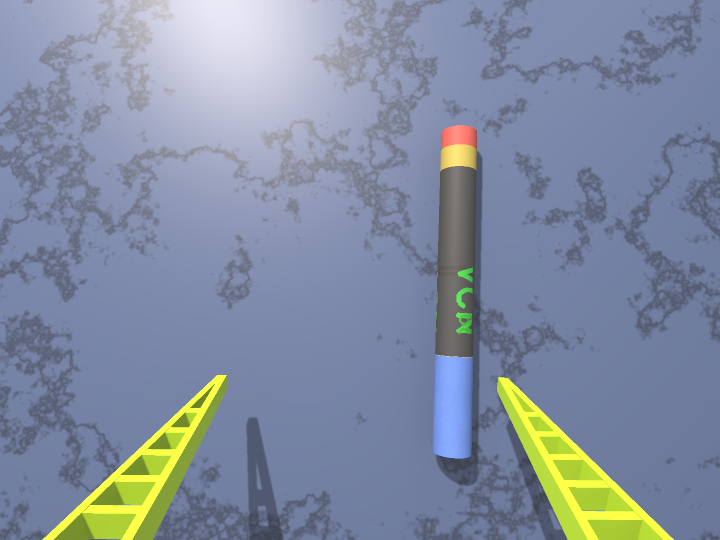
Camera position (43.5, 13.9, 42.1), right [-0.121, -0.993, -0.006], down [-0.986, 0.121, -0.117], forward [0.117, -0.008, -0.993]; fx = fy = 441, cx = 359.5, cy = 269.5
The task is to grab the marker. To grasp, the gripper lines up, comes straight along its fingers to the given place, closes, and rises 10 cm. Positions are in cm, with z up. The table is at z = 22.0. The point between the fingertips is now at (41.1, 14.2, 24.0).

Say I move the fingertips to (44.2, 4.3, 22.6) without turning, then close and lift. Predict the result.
A finger hits the marker on the way in.
